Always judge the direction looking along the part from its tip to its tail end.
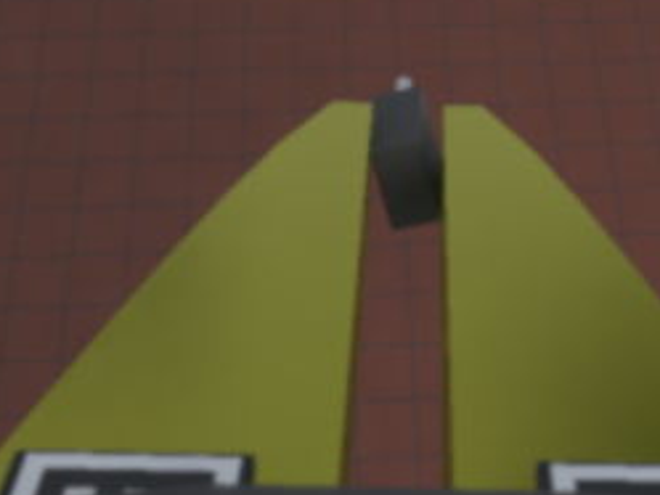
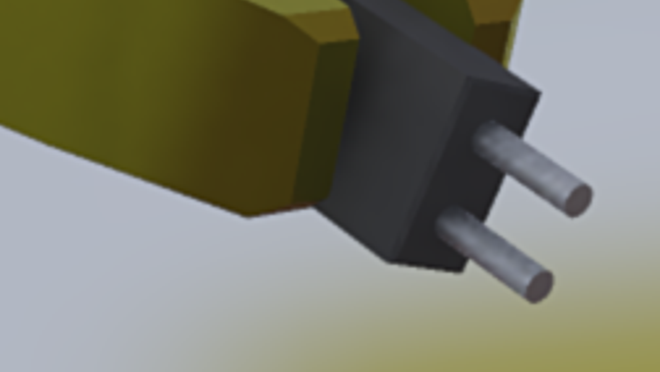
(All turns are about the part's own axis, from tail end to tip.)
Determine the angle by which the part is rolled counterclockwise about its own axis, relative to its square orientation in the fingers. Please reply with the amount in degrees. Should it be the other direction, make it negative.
-16
